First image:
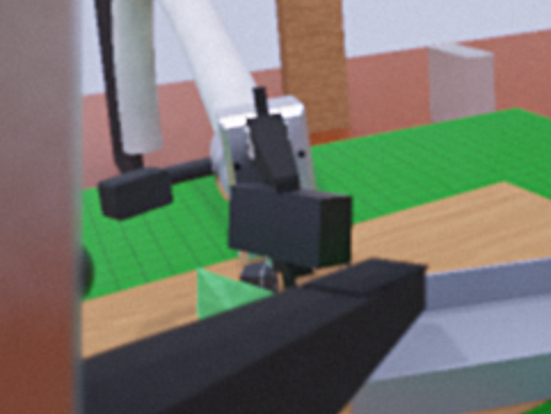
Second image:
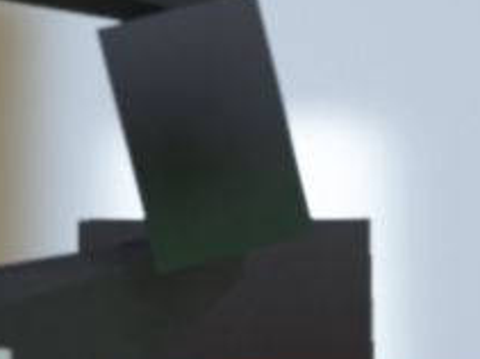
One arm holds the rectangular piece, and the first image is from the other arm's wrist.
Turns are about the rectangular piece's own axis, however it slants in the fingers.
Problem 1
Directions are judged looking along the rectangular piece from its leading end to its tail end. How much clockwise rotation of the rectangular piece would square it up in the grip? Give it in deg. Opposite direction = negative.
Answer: -14

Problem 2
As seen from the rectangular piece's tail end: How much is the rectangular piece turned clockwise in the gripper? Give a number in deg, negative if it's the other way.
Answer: -14

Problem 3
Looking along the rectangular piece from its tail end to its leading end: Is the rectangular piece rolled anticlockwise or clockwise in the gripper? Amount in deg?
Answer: 14° anticlockwise
